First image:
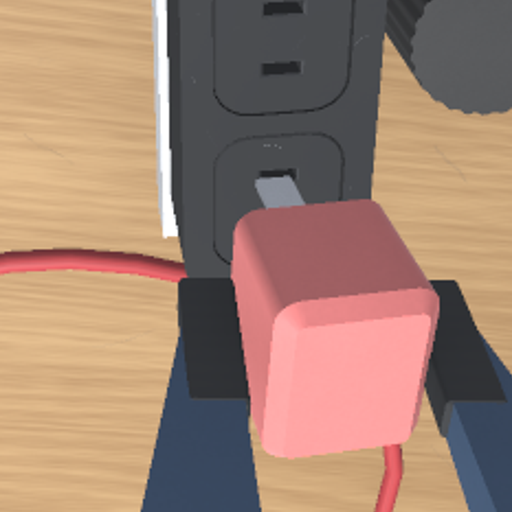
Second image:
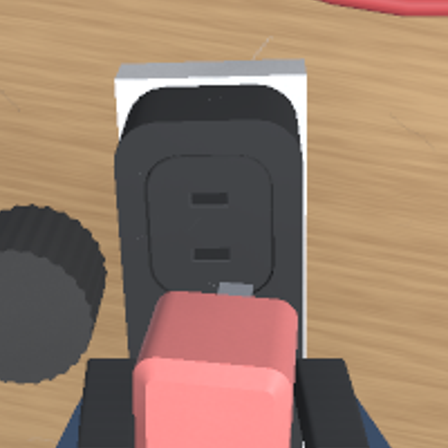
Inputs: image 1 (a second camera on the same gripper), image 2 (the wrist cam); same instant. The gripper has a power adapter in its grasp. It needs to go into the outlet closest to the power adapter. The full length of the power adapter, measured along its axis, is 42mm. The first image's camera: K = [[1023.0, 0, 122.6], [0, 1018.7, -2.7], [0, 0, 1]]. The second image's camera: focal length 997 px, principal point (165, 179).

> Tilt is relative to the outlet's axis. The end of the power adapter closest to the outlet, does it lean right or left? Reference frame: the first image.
It leans left.
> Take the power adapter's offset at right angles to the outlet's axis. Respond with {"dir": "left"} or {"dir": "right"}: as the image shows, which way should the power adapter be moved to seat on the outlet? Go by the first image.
{"dir": "right"}
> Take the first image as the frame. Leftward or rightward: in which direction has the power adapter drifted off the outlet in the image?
Leftward
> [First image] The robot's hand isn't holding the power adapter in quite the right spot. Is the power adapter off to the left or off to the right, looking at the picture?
It's off to the left.
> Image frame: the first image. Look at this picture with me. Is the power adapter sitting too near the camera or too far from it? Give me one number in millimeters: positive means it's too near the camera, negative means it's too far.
+12 mm
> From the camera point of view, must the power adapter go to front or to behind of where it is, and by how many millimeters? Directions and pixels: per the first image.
To behind, 12 mm
